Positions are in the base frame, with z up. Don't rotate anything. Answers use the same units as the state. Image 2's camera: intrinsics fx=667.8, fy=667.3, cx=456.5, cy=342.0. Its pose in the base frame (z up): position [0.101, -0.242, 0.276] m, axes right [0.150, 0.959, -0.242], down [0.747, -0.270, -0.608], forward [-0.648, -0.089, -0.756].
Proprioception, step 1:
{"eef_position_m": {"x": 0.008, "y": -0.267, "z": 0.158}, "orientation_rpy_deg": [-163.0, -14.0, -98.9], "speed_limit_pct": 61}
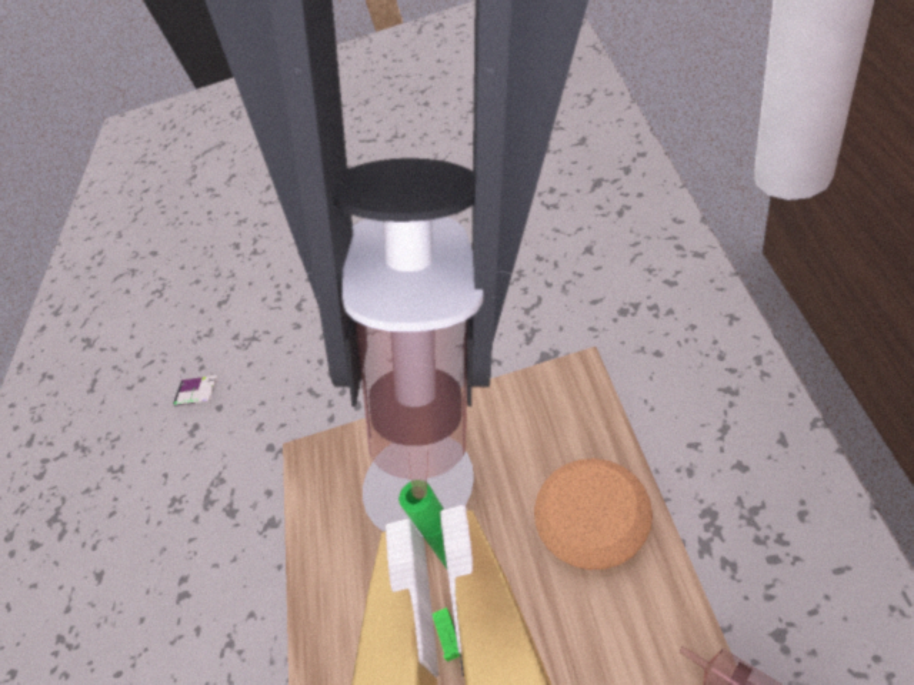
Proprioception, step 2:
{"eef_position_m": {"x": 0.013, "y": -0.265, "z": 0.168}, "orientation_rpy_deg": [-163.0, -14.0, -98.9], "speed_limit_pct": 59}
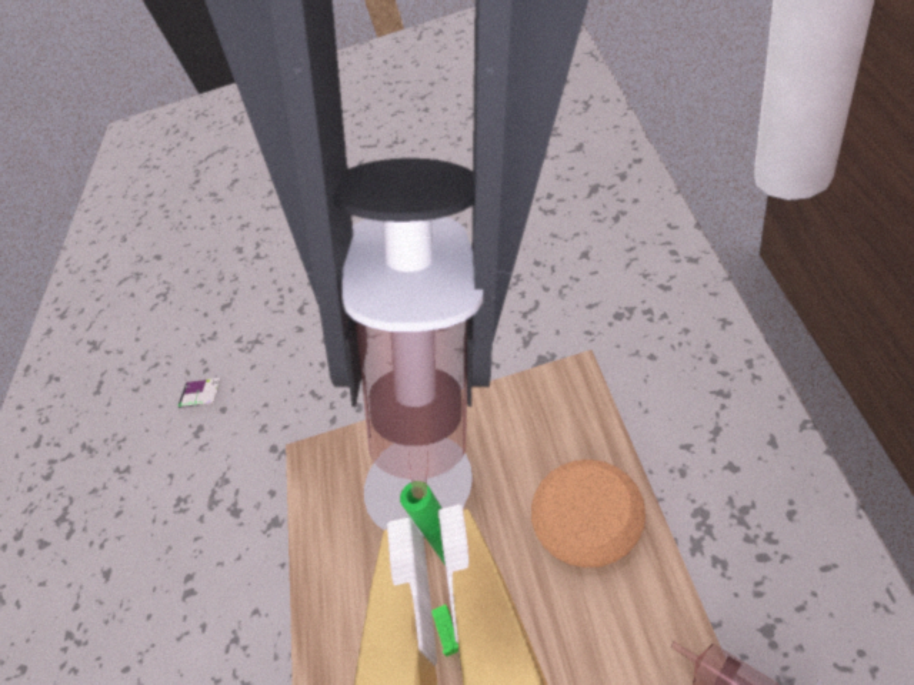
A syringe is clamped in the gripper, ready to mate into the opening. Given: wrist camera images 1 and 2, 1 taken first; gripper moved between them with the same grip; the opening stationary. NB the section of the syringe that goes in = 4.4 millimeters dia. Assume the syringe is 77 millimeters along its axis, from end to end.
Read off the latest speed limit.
59%
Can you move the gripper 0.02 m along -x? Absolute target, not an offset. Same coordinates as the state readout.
{"x": -0.007, "y": -0.265, "z": 0.168}
